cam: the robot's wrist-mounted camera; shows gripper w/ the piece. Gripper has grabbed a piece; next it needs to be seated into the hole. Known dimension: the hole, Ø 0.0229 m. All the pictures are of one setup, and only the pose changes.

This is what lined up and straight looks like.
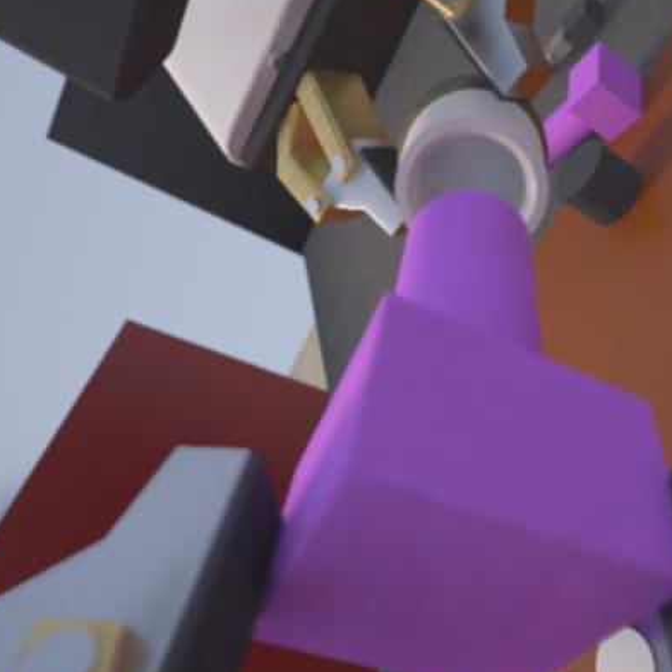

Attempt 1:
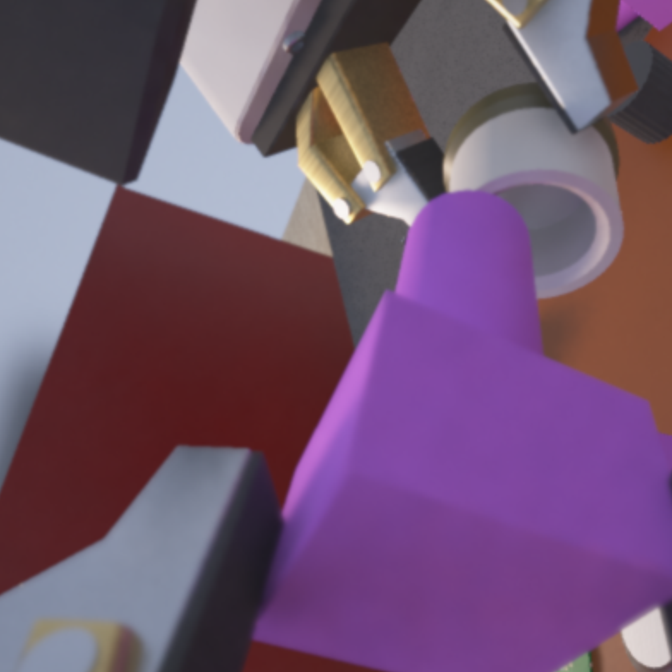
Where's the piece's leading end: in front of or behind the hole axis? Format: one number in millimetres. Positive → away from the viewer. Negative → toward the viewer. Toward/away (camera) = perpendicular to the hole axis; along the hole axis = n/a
-1.9

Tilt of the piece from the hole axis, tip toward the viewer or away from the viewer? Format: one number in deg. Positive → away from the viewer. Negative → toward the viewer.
15.2

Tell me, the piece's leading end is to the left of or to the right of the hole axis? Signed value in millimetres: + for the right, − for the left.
-11.6
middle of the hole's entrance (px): (533, 242)
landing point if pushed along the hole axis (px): (469, 236)
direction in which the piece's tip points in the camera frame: [0.04, -0.65, 0.76]
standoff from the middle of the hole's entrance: 3.0 mm

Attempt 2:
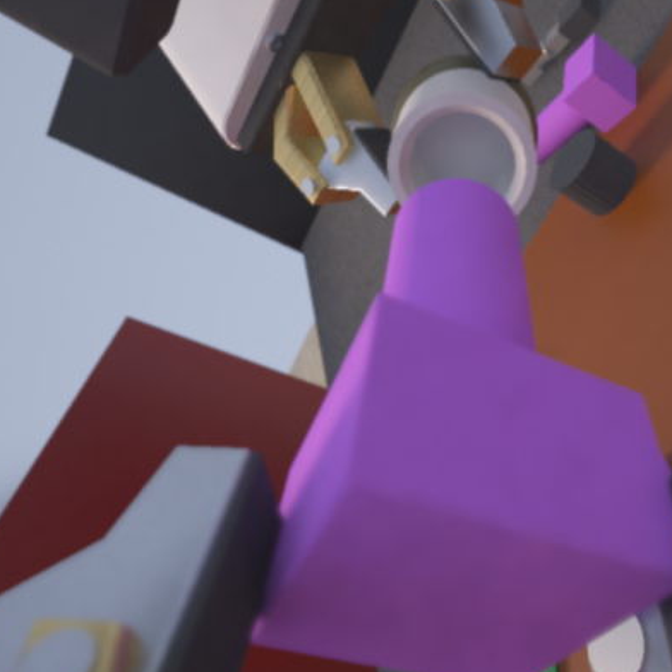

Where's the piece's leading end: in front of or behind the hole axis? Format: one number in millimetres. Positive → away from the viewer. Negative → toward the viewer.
0.4

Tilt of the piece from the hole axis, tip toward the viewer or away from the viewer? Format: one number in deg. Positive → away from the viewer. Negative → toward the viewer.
-2.0
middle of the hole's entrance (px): (461, 171)
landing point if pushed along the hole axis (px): (461, 173)
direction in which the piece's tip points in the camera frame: [0.00, -0.68, 0.73]
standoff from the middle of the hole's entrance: 28.1 mm

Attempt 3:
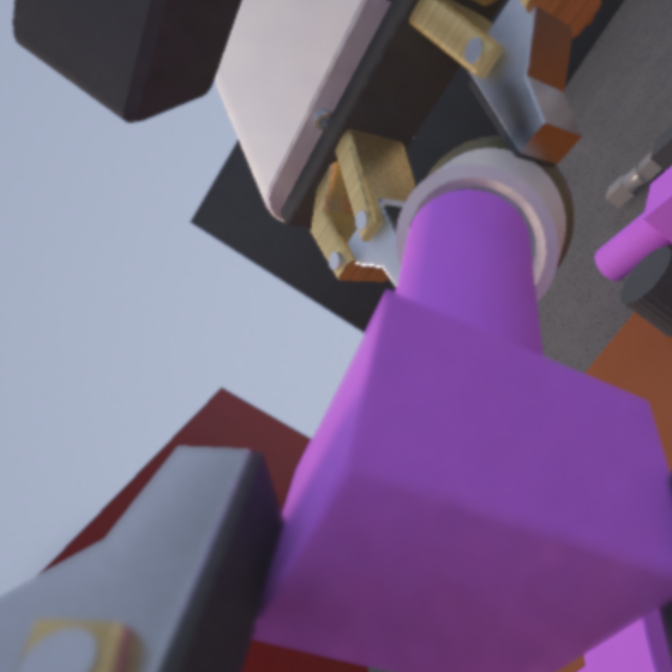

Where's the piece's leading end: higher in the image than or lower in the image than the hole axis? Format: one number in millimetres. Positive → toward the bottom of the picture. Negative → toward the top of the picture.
-2.6

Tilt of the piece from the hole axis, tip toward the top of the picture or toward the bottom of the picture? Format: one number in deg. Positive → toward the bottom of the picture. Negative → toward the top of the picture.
-11.2

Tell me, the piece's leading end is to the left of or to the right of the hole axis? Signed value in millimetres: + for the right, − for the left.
0.4
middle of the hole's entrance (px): (474, 250)
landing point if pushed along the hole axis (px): (476, 236)
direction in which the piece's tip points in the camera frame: [0.04, -0.65, 0.76]
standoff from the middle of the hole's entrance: 7.1 mm

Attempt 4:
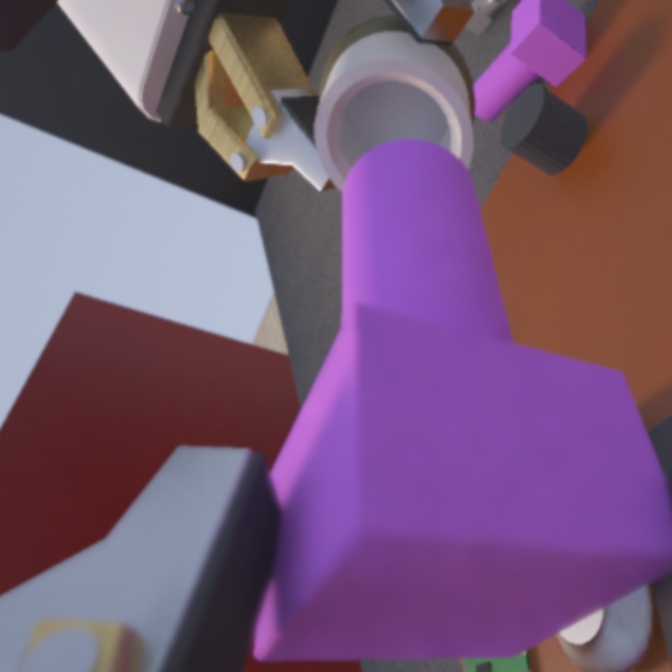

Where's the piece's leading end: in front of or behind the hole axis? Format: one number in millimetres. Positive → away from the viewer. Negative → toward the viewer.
-2.5

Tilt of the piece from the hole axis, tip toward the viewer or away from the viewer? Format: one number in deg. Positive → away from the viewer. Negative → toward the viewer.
-4.5

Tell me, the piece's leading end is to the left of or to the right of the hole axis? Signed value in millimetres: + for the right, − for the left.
3.5
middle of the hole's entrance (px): (394, 144)
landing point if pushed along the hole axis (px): (413, 133)
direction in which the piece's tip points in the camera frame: [-0.12, -0.76, 0.63]
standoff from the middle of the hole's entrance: 26.3 mm

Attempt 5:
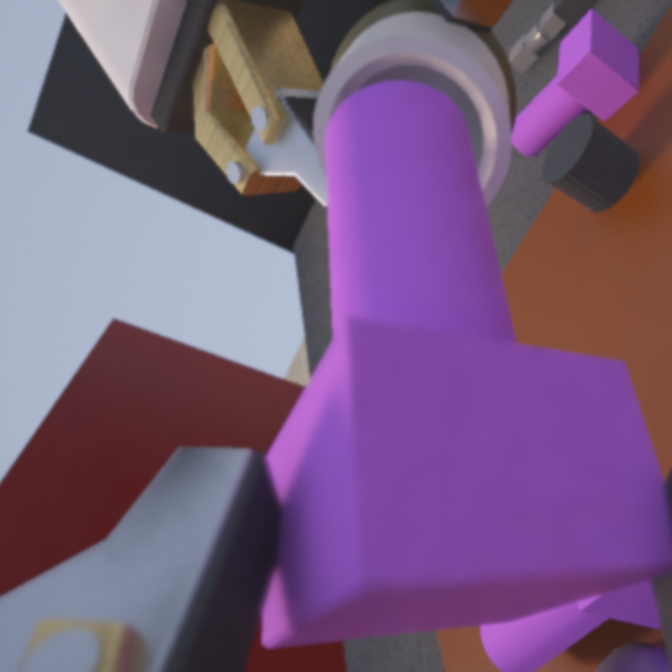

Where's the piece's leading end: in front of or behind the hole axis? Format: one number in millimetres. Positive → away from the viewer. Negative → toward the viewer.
-0.8

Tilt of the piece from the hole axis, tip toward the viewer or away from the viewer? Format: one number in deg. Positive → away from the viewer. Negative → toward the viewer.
-15.5

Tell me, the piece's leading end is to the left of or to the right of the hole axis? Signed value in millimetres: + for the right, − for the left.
-2.1
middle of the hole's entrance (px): (412, 146)
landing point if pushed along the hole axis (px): (401, 136)
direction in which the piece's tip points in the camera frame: [-0.14, -0.86, 0.49]
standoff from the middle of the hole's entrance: 4.3 mm
